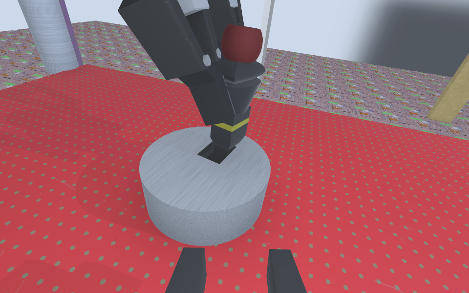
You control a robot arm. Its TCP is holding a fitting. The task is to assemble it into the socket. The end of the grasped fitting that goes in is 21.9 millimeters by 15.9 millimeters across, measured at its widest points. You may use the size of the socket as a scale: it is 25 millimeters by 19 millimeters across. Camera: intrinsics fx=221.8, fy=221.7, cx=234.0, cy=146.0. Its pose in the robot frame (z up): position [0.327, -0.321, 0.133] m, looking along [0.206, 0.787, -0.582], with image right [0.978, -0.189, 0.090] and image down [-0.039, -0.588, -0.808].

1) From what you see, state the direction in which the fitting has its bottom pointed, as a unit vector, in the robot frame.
[-0.07, -0.08, -0.99]
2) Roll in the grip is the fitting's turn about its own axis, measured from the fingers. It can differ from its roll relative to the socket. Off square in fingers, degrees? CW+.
+17.5°
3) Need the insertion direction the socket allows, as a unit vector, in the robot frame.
[0.00, 0.00, -1.00]
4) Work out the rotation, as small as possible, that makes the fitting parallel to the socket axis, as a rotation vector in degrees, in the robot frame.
[5, -4, 0]
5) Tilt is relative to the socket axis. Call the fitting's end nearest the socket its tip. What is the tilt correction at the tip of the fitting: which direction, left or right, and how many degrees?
Right, 3.1°
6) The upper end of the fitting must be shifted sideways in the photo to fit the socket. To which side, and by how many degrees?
Left, 3.1°
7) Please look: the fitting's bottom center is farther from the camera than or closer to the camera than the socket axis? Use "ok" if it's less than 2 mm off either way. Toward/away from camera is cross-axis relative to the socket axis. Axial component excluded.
ok
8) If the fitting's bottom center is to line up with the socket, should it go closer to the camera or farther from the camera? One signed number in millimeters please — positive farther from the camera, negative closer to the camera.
1.1
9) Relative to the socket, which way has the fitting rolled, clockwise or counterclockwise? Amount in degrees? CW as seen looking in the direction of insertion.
4.1 degrees clockwise
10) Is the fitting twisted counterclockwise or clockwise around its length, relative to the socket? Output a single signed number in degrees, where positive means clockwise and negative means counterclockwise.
4.1
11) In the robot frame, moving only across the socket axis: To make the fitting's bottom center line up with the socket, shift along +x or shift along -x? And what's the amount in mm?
6.5 mm -x
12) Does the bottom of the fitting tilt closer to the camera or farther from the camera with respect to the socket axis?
closer
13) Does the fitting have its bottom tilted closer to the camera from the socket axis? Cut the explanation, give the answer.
yes
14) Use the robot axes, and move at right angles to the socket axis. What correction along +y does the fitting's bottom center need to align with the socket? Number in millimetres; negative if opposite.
2.4
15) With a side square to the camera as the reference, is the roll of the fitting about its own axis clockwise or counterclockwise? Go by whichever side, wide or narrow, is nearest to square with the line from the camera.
clockwise
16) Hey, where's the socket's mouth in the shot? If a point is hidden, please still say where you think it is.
x=217, y=150
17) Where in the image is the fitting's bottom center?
x=227, y=143
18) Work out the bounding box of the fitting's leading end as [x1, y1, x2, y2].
[214, 136, 239, 150]
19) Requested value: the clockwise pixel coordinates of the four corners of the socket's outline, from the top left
x=196, y=154, x=215, y=138, x=236, y=146, x=219, y=164
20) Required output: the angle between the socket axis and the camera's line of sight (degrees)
53.0
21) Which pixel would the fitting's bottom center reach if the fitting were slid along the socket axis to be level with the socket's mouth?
x=226, y=152
